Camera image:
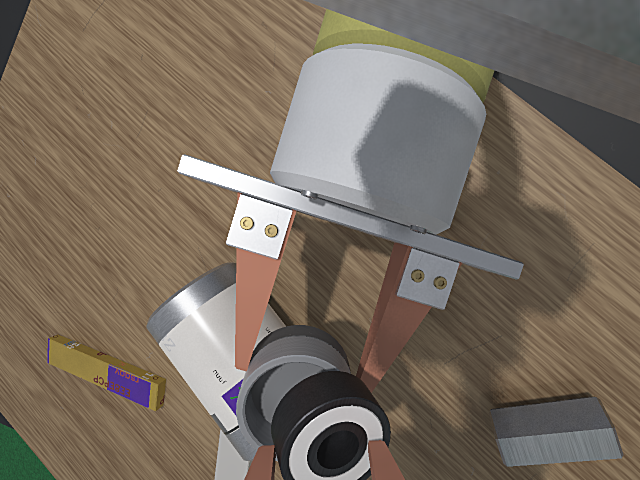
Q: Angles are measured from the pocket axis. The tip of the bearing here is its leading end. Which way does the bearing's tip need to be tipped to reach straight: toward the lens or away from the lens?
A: Away from the lens, by 4°.

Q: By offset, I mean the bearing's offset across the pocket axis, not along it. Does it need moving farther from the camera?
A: Yes.

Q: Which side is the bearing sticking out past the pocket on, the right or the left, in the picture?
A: right

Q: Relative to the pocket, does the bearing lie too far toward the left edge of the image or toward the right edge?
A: It lies too far toward the right edge.

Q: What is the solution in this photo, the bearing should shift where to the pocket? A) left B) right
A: A

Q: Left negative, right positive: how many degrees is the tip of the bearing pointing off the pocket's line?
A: -16°
